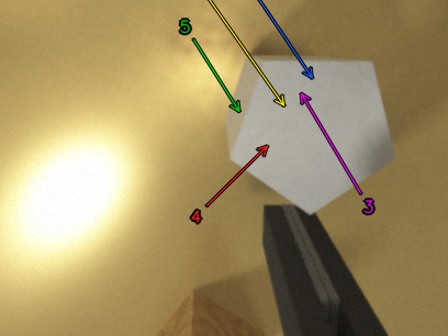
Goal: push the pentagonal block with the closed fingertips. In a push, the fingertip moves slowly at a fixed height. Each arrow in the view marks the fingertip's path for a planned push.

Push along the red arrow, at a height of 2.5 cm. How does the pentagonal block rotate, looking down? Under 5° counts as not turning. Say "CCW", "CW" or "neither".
neither
